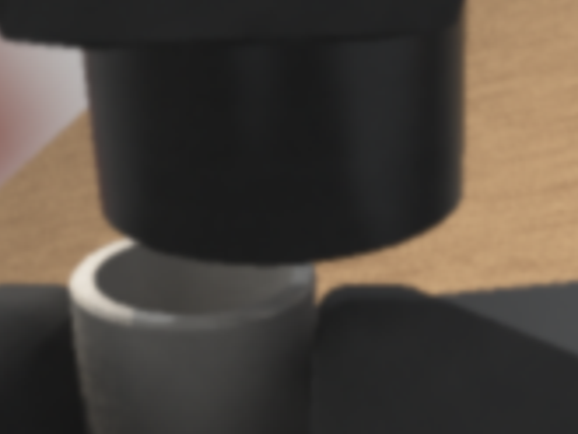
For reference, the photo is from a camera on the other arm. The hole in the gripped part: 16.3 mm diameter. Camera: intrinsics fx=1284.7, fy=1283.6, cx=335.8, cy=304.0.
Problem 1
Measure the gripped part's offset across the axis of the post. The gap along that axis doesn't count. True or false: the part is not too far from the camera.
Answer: True

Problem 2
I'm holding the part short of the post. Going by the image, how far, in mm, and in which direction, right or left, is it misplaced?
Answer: 5.2 mm, right

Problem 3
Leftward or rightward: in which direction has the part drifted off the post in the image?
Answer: Rightward

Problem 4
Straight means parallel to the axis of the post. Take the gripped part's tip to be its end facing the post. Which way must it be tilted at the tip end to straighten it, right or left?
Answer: left
